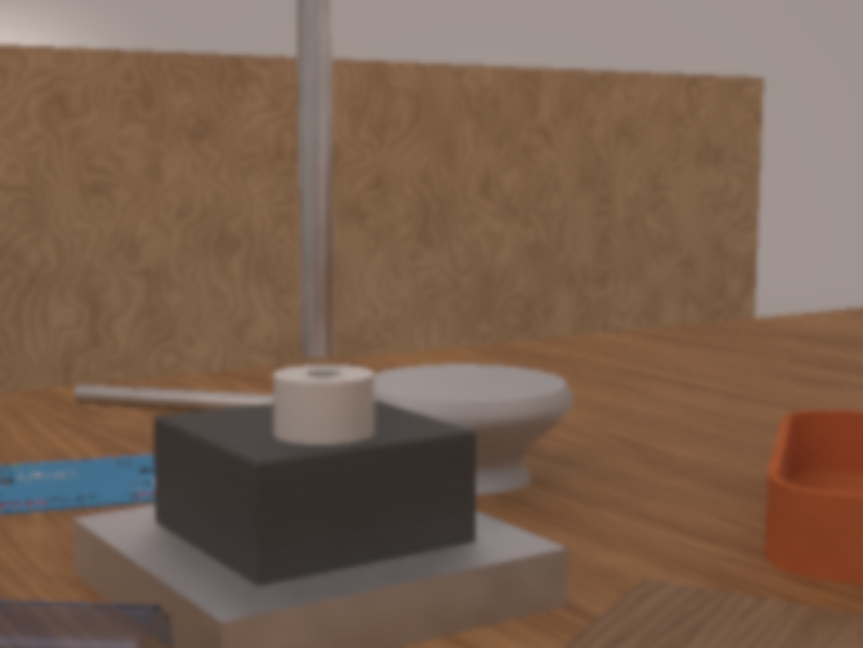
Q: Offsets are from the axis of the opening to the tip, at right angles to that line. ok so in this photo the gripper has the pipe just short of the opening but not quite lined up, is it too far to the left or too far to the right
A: too far to the left
